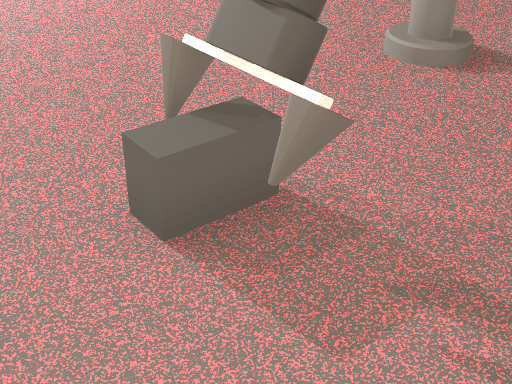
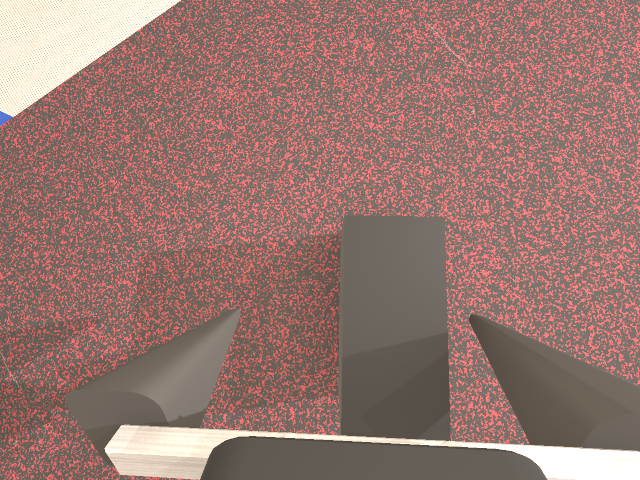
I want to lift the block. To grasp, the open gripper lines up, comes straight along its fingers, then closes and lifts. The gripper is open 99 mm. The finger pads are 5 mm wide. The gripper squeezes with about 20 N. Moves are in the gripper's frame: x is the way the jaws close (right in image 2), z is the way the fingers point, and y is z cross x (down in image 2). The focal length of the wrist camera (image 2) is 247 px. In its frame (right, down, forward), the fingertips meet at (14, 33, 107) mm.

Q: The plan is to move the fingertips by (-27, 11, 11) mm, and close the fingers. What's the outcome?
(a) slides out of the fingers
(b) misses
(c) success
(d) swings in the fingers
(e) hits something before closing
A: e
